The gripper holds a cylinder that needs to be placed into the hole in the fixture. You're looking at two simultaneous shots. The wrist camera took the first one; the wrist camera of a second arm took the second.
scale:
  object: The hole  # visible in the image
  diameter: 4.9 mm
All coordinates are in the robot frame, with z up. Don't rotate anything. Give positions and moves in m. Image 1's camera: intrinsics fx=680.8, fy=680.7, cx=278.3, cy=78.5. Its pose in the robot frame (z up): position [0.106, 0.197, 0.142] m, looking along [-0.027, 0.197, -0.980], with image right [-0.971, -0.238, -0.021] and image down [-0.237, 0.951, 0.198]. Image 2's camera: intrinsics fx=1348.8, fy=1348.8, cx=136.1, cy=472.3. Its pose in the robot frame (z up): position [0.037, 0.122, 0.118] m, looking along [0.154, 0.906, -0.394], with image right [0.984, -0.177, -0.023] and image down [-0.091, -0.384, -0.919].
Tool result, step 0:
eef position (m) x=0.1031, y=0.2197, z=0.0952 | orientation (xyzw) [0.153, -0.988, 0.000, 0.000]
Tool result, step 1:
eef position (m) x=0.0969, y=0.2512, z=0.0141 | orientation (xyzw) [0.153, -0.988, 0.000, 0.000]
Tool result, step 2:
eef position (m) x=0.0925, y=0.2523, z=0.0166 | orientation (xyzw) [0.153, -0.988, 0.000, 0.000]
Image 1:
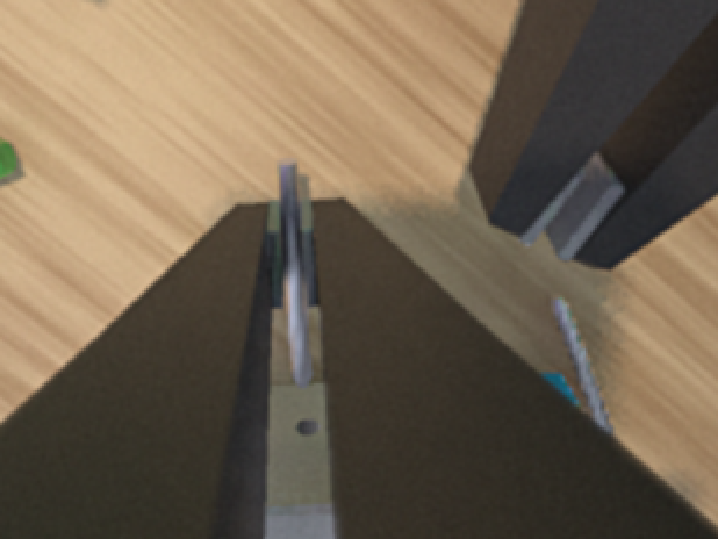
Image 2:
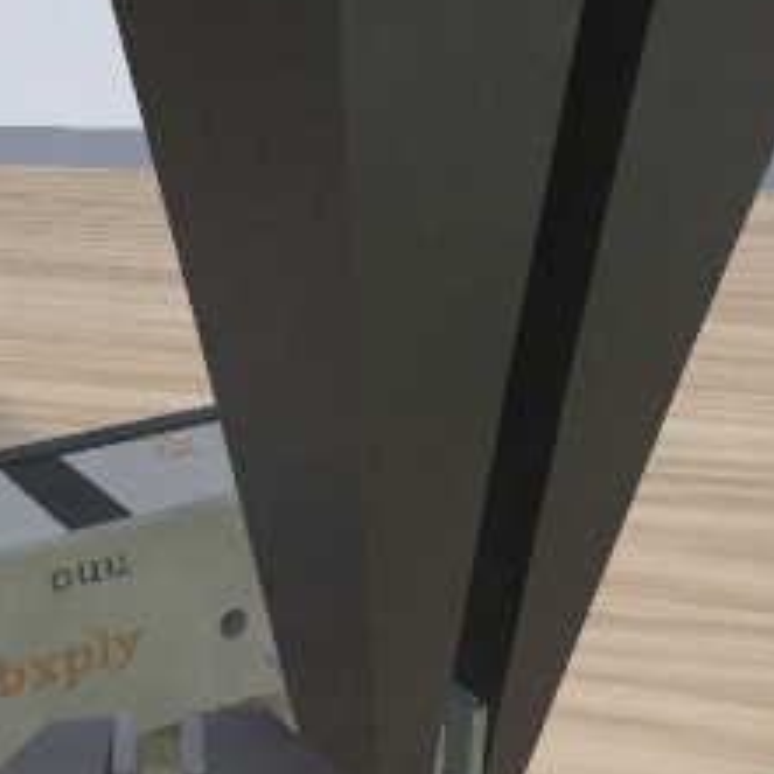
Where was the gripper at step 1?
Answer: x=0.0969, y=0.2512, z=0.0141
